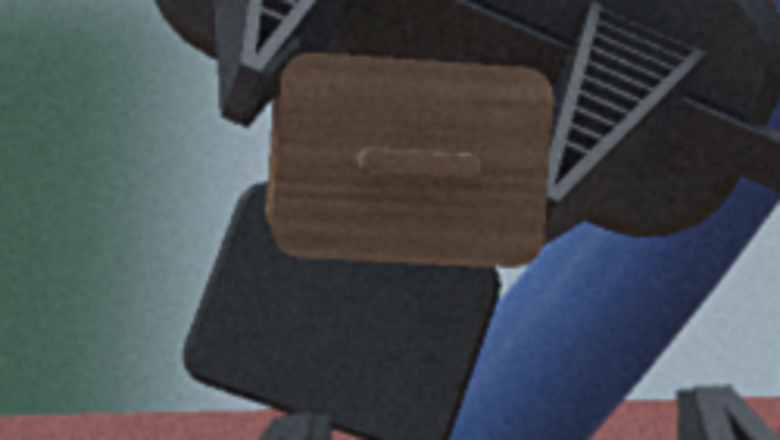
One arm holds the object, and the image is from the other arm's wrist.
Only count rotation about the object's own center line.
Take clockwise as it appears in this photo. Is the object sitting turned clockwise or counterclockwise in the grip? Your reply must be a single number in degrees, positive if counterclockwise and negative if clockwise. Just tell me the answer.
20
